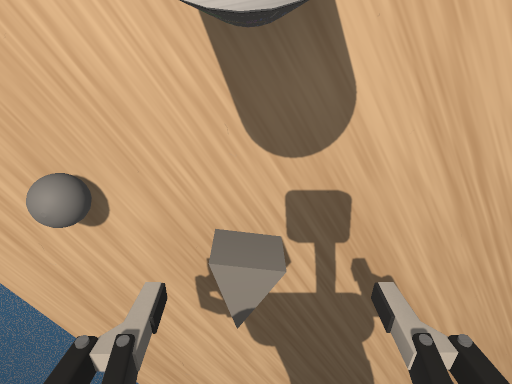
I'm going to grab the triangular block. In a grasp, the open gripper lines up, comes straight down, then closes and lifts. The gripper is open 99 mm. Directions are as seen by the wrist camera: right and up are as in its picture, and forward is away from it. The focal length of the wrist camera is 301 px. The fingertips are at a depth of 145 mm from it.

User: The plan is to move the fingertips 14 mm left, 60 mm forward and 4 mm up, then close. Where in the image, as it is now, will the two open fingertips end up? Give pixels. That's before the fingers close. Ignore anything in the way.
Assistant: (172, 255) and (317, 255)

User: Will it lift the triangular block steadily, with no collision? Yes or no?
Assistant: Yes
